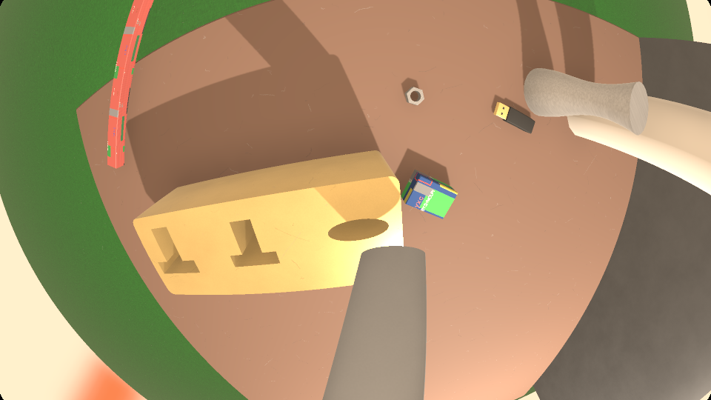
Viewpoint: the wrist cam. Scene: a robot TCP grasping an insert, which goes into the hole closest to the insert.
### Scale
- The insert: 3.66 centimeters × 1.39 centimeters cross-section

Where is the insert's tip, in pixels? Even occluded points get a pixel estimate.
(392, 253)
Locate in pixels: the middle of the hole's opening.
(358, 230)
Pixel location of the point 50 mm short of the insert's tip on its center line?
(383, 331)
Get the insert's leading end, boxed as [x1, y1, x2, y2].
[363, 246, 422, 261]
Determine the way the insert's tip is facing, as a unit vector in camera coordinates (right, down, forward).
[0.18, -0.51, 0.84]
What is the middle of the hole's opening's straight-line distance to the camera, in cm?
15.3 cm
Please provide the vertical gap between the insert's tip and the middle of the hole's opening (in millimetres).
17.4 mm
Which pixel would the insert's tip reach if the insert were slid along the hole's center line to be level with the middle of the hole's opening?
(387, 237)
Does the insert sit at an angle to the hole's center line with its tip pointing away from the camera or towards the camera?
towards
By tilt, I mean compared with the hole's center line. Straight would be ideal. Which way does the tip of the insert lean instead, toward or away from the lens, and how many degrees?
Toward the lens, 4°
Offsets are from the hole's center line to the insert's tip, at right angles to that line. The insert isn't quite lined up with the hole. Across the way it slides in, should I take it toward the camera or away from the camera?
toward
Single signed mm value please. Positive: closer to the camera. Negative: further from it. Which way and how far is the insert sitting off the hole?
-9.9
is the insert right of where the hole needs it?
yes
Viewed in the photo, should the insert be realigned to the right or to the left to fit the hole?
Left
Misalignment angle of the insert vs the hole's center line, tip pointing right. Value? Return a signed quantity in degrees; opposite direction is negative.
15
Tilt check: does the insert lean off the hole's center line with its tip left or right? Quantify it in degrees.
right, 15 deg
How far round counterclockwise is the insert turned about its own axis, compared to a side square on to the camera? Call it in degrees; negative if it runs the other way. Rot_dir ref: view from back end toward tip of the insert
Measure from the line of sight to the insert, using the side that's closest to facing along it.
9
